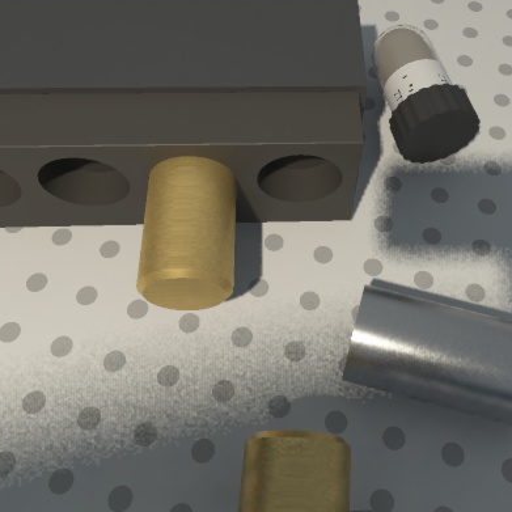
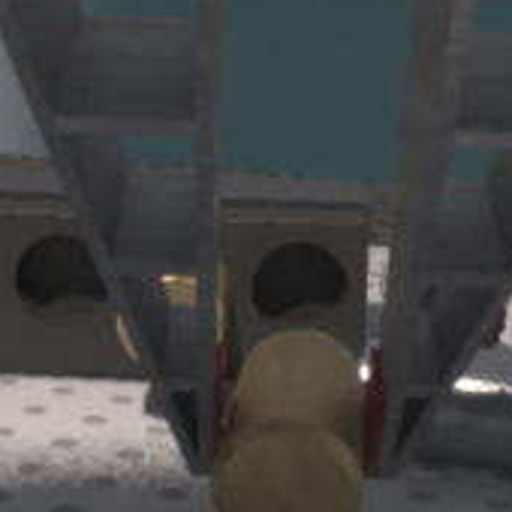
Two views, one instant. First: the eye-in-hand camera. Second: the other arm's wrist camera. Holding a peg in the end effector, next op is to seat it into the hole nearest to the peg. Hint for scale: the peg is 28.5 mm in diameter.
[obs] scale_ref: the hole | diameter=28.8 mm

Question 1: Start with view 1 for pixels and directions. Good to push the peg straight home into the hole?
No. Tilt the peg's tail end 5 degrees to the right and 3 degrees toward the viewer, pivoting on its tip. Shift the peg 3 mm to the right and 2 mm toward the viewer. Then push it straight in.
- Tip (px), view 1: (298, 438)
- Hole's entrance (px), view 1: (299, 179)
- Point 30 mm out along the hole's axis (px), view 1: (302, 260)
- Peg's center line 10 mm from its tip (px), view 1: (295, 478)
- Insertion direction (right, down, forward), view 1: [-0.05, -0.85, 0.53]
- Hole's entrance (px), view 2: (299, 289)
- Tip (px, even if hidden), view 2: (301, 385)
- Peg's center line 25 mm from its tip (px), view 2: (295, 429)
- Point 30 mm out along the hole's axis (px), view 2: (303, 316)
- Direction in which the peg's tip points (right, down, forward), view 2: [0.07, -0.20, 0.98]
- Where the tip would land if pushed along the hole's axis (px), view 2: (290, 295)
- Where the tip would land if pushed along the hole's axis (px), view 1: (292, 182)
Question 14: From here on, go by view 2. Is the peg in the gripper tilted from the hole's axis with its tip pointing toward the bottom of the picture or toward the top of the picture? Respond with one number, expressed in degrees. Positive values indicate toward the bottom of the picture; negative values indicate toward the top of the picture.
-2
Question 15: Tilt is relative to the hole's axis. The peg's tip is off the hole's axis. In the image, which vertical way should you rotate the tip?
Down
